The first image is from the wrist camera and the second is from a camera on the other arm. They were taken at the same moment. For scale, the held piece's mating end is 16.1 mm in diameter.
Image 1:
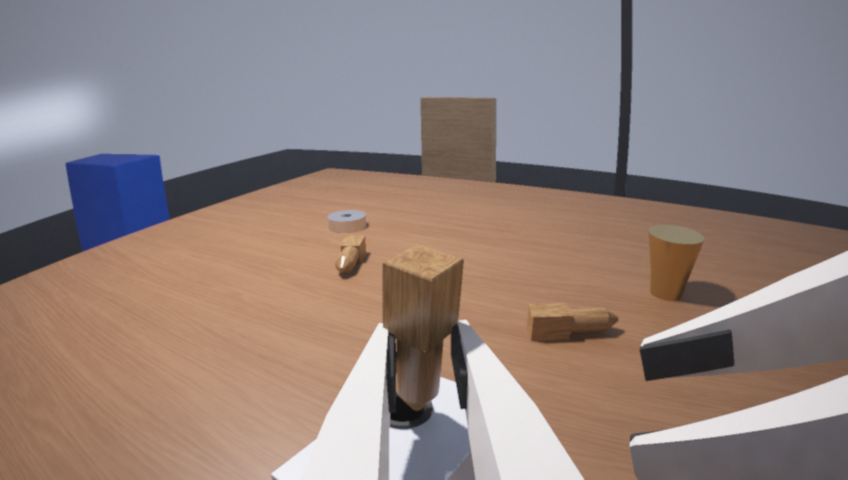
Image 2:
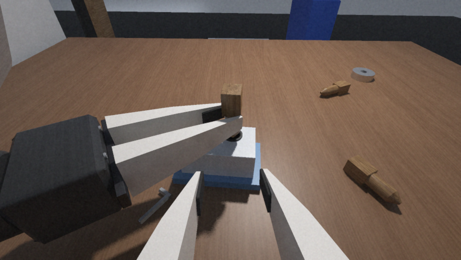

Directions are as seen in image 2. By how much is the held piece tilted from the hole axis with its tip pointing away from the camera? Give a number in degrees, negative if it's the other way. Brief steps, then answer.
Tip at (232, 136)
50 mm back along its center line: (232, 100)
If it were straight, that would be at (233, 97)
The difference has a component of 2.5 px closer to the camera
At about 0.55 px/mm, that's 2.5 / 0.55 = 4.5 mm
Its top leans asin(4.5 / 50) = 5° that way, so its tip points farther from the camera
So: 5
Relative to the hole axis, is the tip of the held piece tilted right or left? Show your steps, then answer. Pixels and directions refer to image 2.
Tip at (232, 136)
50 mm back along its center line: (232, 100)
If it were straight, that would be at (233, 97)
The difference has a component of 1.6 px left
At about 1.04 px/mm, that's 1.6 / 1.04 = 1.5 mm
Its top leans asin(1.5 / 50) = 2° that way, so its tip points right
So: right
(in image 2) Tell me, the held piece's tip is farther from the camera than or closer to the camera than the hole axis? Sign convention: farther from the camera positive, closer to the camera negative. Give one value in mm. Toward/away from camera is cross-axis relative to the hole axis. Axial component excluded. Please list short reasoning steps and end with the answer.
Image 2: tip at (232, 136), hole at (232, 133)
Image 1: tip at (416, 406), hole at (403, 406)
Let g be the gap along the axis, d the offset away from image 2's camera, and s the offset to the right in image 2
s ≈ 0.2 mm
In image 2 it looks -2.5 mm out along the axis: 0.76 g + 0.65 d = -2.5
In image 1 it looks 5.0 mm across the axis (right is positive): -0.84 d + 0.55 s = 5.0
Solving: g = 1.7 mm, d = -5.8 mm
So: -5.8
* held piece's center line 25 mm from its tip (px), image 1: (419, 356)
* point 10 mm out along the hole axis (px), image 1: (402, 386)
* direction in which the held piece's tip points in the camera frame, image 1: [-0.04, 0.92, 0.39]
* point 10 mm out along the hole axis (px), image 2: (232, 127)
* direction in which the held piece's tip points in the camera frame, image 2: [0.02, 0.71, 0.71]
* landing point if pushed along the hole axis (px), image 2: (232, 137)
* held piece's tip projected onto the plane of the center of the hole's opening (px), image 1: (416, 410)
